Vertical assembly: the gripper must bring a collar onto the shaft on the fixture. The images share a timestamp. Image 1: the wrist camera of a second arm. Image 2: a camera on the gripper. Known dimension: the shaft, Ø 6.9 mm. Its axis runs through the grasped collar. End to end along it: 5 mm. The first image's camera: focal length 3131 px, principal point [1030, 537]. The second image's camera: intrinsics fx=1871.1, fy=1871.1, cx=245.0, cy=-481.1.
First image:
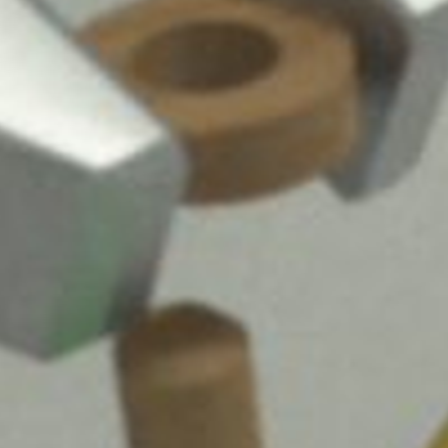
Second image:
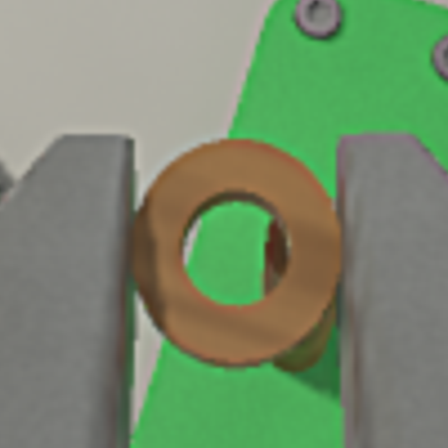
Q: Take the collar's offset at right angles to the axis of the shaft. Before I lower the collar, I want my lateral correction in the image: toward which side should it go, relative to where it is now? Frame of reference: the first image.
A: The left.
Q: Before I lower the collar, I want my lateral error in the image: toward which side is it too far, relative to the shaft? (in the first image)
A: The right.
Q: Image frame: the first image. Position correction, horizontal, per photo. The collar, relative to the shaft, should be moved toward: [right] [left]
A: Left
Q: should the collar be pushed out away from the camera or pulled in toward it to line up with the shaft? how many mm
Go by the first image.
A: pulled in toward the camera, 5.3 mm
